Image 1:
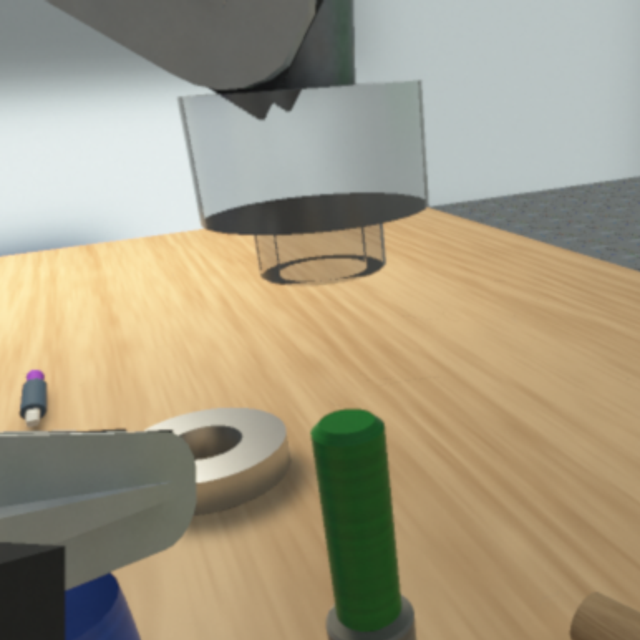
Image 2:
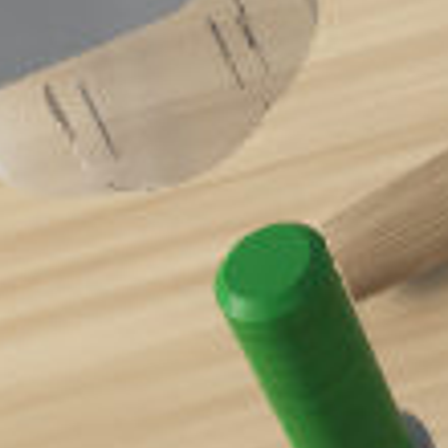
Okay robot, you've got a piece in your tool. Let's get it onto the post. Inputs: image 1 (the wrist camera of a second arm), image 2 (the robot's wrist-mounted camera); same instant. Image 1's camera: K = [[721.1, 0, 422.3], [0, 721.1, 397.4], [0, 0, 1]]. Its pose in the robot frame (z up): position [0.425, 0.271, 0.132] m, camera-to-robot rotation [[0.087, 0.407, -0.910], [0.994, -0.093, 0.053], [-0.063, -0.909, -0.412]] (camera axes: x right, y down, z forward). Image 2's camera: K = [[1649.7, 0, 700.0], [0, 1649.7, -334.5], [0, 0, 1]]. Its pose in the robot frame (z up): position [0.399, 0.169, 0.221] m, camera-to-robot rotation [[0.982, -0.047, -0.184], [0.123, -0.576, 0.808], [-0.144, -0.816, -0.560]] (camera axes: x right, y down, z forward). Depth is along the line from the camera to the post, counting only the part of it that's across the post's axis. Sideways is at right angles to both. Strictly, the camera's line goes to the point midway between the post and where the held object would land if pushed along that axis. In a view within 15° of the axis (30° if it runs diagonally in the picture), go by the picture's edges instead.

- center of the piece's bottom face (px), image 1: [323, 269]
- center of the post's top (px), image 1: [346, 420]
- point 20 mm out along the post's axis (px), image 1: [332, 298]
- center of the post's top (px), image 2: [267, 261]
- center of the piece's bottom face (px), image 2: [175, 112]
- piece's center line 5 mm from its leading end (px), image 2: [158, 76]
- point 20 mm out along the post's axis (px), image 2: [206, 133]
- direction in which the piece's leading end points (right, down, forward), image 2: [0.14, 0.82, 0.56]
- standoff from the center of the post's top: 24.1 mm
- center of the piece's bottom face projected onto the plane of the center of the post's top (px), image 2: [251, 268]
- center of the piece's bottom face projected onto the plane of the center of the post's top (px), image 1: [341, 417]
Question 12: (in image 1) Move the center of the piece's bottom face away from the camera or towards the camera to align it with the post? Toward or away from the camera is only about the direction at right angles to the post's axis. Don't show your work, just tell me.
towards
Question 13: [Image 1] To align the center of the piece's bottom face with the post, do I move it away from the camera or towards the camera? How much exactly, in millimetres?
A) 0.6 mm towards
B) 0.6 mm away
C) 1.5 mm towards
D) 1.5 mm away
C
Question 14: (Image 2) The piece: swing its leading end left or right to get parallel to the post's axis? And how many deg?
0 deg
